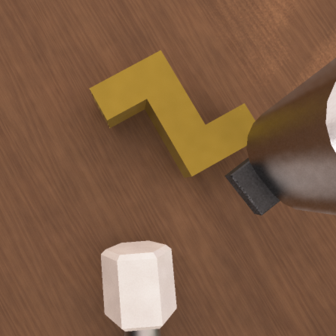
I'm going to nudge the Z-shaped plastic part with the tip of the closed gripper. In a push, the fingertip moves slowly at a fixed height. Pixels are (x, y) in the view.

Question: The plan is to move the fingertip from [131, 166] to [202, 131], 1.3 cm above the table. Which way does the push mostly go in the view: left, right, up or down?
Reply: right

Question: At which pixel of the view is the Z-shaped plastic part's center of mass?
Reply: [172, 116]

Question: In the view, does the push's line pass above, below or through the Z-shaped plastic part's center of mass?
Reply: Below it

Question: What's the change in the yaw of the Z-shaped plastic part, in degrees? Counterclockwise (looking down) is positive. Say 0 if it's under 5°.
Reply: 31
